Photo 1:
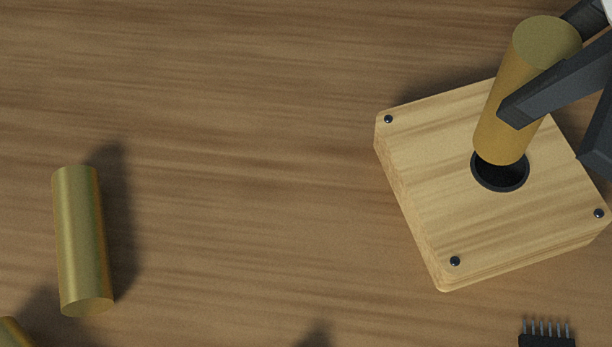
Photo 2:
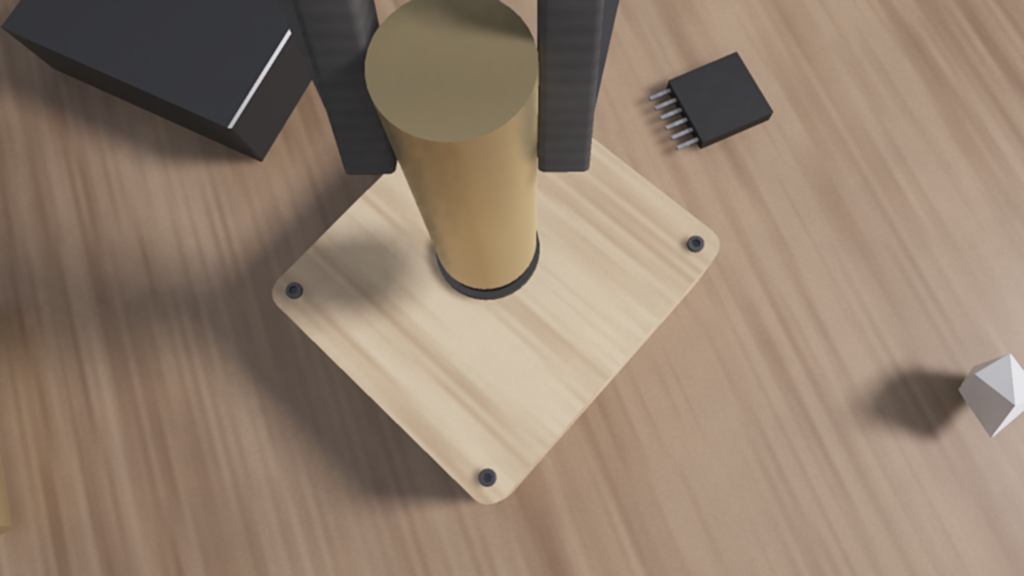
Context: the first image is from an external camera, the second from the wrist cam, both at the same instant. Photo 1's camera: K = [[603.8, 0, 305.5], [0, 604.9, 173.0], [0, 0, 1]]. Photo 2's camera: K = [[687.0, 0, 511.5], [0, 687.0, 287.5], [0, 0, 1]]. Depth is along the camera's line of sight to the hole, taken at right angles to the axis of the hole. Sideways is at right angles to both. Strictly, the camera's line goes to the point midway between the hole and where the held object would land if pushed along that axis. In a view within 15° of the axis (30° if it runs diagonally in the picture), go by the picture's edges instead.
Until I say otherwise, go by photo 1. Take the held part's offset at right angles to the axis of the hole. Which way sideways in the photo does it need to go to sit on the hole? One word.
right

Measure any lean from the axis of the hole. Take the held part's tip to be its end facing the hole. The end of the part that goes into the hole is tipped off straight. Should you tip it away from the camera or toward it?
toward

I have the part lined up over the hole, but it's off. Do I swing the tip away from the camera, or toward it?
Toward the camera.

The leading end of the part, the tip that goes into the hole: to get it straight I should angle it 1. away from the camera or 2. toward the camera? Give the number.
2
